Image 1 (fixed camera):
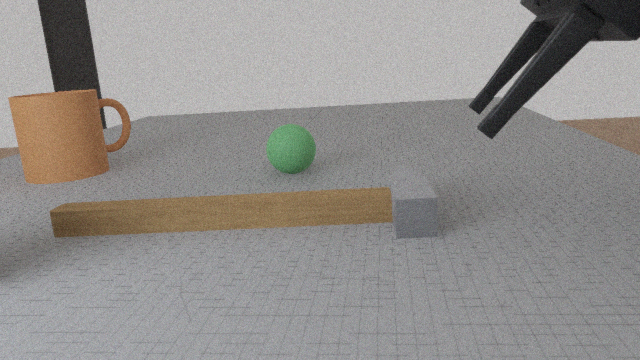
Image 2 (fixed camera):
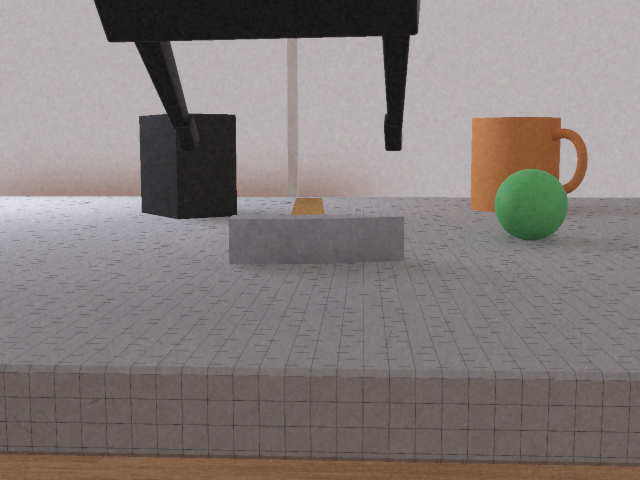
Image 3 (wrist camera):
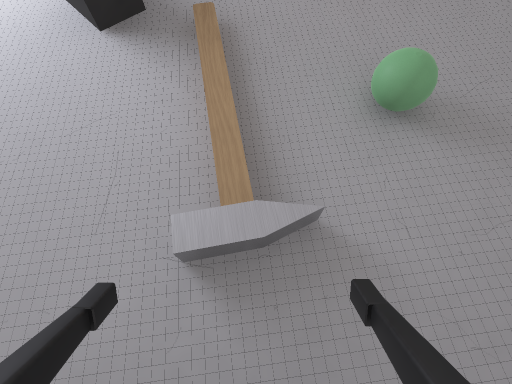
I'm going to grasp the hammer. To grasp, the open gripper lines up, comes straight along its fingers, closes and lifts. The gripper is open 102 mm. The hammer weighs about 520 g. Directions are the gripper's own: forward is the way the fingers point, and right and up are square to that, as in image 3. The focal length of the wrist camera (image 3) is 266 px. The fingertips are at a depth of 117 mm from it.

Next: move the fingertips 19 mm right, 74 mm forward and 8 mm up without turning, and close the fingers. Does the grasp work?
No.
